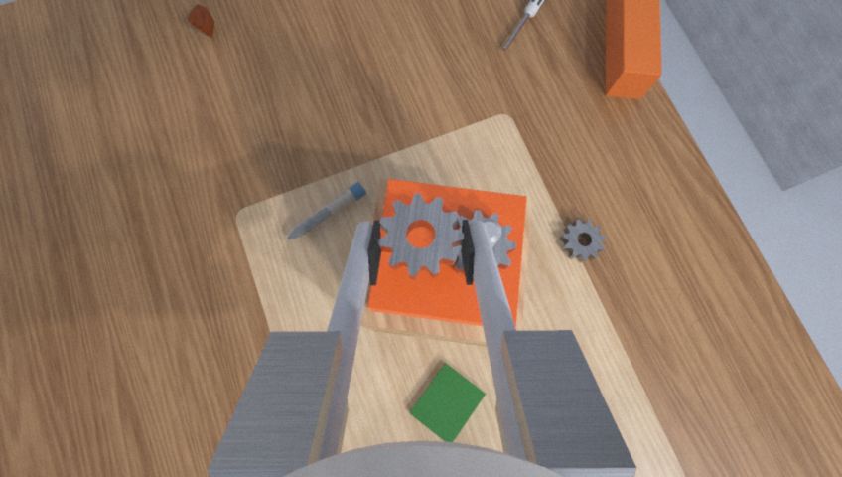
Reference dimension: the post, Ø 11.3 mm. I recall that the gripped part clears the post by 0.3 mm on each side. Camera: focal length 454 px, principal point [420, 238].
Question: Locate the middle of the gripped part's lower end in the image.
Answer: [420, 240]
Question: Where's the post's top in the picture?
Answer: [489, 229]
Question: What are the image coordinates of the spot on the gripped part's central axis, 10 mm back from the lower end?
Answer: [420, 234]
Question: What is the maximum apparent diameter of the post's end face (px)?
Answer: 17 px
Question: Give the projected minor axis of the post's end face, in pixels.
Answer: 16 px
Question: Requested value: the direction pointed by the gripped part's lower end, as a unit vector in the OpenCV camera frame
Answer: [0.00, 0.23, 0.97]
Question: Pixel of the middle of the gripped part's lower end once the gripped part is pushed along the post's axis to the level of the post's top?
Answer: [420, 241]
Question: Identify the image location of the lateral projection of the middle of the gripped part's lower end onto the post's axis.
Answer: [490, 228]
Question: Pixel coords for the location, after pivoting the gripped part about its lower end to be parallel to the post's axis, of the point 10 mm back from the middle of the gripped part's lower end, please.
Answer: [420, 234]
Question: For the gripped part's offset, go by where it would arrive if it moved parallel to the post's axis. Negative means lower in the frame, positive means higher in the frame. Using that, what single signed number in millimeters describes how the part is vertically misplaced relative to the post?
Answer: -5.3 mm
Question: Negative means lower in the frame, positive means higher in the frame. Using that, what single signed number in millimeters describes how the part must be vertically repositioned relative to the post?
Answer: +5.3 mm
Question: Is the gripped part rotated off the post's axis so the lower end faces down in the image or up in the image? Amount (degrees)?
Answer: 0 degrees
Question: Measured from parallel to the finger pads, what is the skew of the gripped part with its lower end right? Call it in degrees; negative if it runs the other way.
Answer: 0
